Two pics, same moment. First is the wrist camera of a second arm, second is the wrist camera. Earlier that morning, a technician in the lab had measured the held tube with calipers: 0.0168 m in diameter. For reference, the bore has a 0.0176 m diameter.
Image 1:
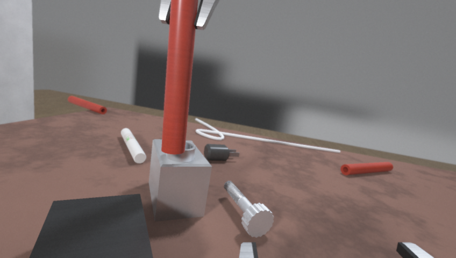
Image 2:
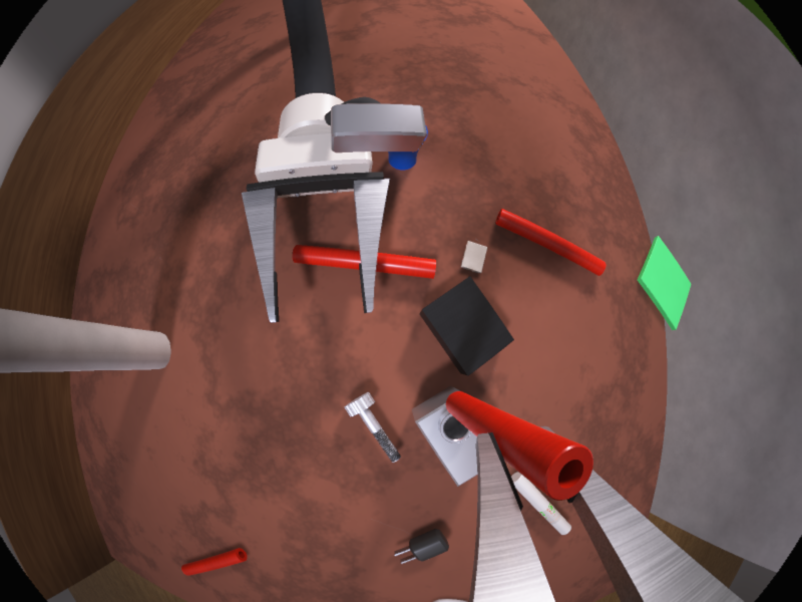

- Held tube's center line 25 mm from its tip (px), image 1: (175, 117)
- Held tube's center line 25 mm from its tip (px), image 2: (468, 410)
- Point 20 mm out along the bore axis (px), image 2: (463, 435)
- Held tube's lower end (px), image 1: (173, 150)

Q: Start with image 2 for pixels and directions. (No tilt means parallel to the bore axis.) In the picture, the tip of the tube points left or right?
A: left

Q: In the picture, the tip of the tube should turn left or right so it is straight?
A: right
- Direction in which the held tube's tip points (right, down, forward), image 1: [-0.12, 0.97, 0.21]
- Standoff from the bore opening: 0.5 mm
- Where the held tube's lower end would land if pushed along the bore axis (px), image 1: (173, 151)
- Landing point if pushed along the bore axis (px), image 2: (457, 403)
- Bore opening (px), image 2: (456, 427)
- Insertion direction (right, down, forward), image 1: [-0.16, 0.96, 0.21]
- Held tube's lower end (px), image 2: (457, 403)
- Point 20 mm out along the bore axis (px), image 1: (184, 121)
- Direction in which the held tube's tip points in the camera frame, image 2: [-0.06, 0.18, 0.98]
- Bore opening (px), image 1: (181, 145)

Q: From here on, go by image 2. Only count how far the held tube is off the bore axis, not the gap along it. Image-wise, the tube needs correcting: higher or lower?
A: Lower

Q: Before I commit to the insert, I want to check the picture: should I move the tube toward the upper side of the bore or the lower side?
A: Move it toward the lower side in the picture.
